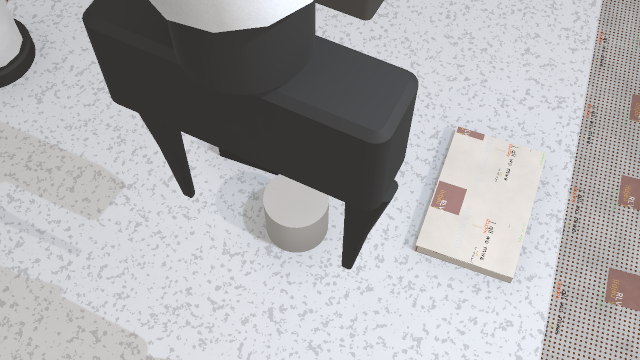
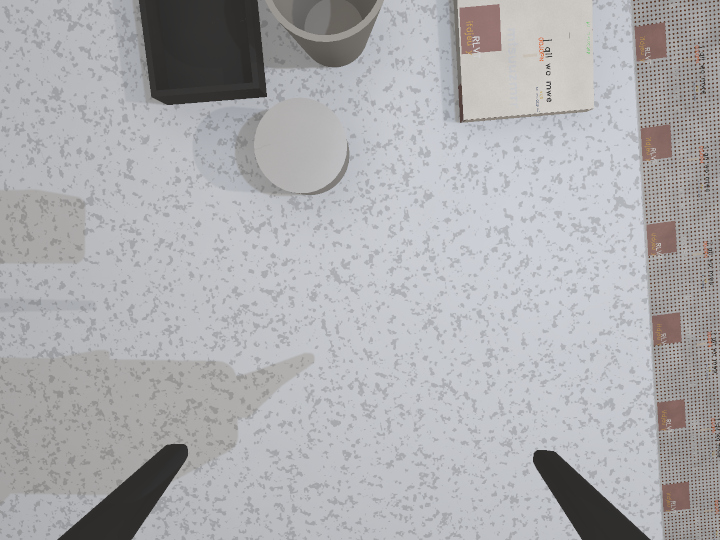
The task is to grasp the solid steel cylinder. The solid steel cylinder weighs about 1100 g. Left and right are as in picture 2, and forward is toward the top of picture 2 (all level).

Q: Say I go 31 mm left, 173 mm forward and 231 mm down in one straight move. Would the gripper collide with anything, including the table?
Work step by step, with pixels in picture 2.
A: Path of the gripper's tip: [360, 454] to [320, 72]
Height above the table: 222 mm to -9 mm
After 250 mm, a finger hits the tray at [237, 89].
Answer: Yes
